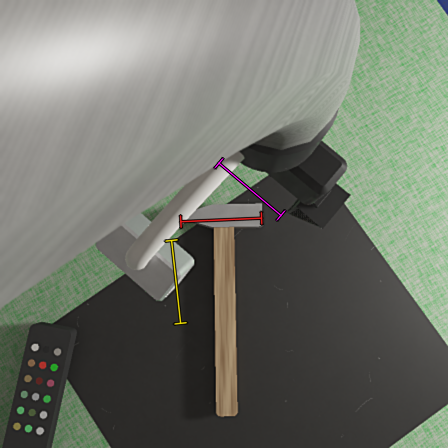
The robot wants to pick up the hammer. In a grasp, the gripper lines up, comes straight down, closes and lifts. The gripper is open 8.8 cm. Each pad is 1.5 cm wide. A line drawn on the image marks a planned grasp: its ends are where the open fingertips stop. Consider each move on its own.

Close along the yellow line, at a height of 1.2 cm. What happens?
The fingers miss it, and close on air.

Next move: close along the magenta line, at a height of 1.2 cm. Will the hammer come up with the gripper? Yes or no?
No
